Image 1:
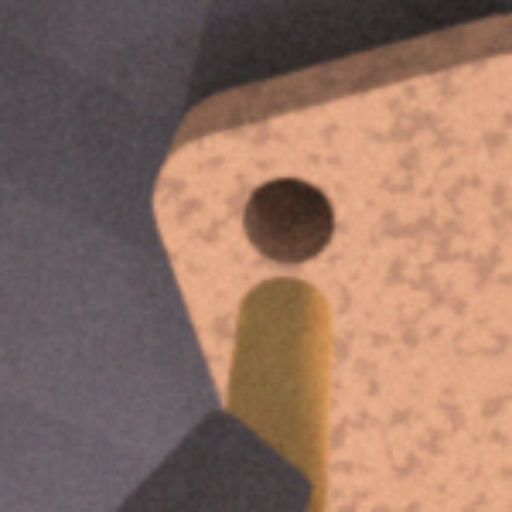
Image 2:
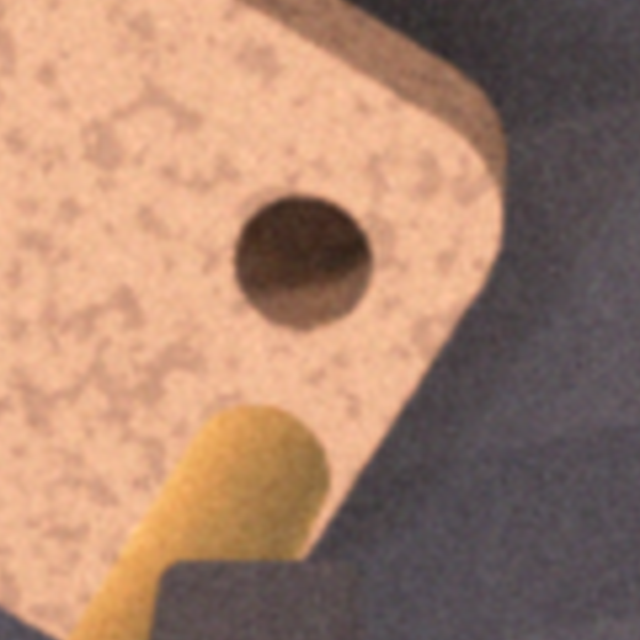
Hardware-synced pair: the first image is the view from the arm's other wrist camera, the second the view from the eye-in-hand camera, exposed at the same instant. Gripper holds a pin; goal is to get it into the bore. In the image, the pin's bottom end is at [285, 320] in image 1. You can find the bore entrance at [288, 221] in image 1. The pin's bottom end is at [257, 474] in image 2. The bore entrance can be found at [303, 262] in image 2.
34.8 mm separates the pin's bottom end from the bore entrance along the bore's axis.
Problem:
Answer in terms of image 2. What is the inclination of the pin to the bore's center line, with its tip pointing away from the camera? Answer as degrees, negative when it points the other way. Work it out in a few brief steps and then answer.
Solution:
If it were straight, the pin would be seen about 21° from end-on
It's seen about 21° from end-on
Its tail end leans 21 - 21 = 0°
Answer: 0
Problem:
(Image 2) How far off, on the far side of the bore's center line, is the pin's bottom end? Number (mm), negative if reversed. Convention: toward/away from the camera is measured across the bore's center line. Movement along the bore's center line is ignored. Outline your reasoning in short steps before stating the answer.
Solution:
Image 2: tip at [257, 474], bore at [303, 262]
Image 1: tip at [285, 320], bore at [288, 221]
Let g be the gap along the axis, d the offset away from image 2's camera, and s the offset to the right in image 2
s ≈ 0.9 mm
In image 2 it looks 13.1 mm out along the axis: 0.29 g + 0.96 d - 0.01 s = 13.1
In image 1 it looks 9.0 mm out along the axis: 0.33 g - 0.66 d - 0.67 s = 9.0
Solving: g = 35.2 mm, d = 3.0 mm
Answer: 3.0
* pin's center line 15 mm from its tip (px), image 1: [278, 397]
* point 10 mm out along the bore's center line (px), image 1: [282, 252]
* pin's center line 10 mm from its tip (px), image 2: [228, 528]
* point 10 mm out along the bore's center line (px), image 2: [291, 304]
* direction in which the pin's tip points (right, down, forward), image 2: [0.13, -0.29, 0.95]
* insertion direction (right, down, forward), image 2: [0.06, -0.32, 0.94]
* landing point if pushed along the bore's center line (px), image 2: [304, 304]
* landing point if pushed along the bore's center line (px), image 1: [307, 200]
